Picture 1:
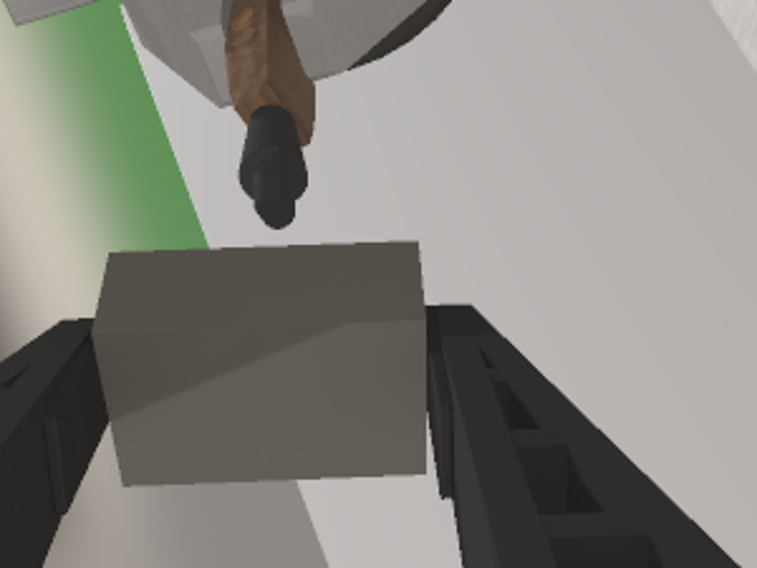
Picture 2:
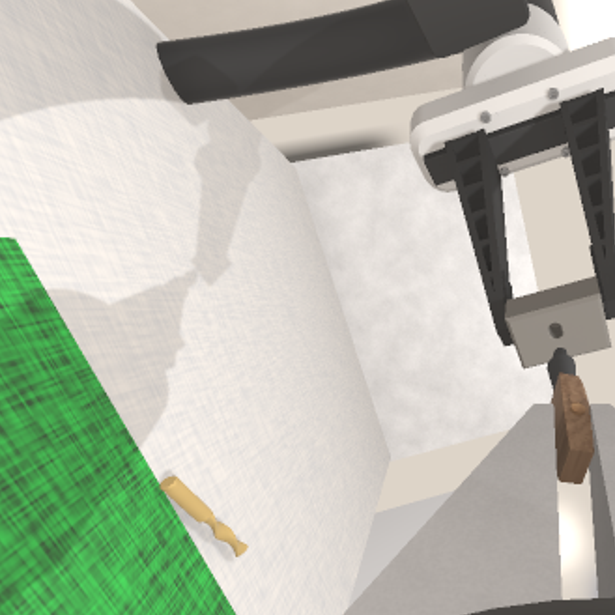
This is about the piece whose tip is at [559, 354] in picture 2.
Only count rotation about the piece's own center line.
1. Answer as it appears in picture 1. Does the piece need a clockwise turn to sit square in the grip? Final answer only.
yes

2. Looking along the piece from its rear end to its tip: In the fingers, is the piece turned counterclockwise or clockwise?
clockwise

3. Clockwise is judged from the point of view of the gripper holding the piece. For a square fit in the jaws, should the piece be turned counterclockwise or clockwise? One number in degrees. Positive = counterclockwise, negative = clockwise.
13
